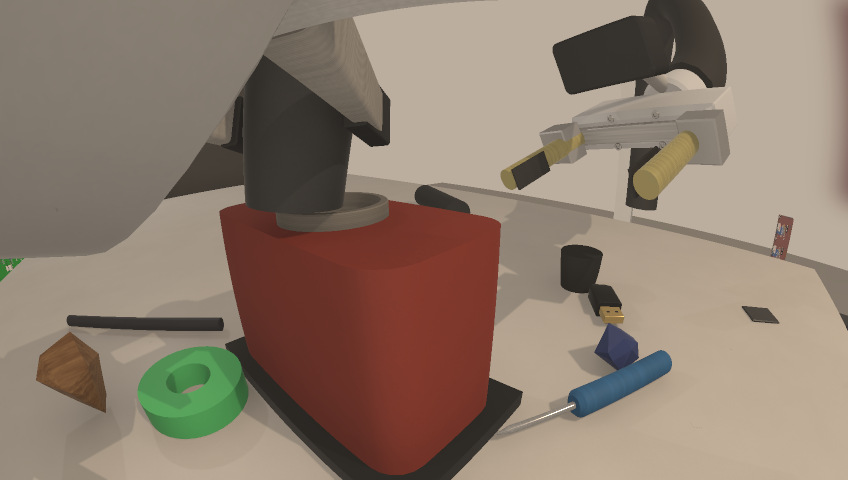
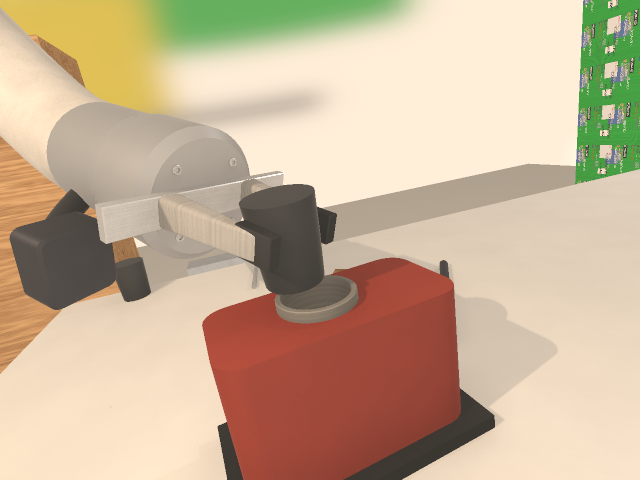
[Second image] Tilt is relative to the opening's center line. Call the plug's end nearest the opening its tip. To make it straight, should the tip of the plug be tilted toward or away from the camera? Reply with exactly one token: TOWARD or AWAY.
TOWARD

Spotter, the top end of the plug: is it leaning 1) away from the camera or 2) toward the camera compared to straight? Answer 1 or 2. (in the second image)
2

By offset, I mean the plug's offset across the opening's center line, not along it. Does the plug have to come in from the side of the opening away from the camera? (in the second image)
Yes

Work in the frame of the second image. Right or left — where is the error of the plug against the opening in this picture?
Left

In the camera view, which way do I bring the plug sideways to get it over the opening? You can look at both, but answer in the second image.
To the right

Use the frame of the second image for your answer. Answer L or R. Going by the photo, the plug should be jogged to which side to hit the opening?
R
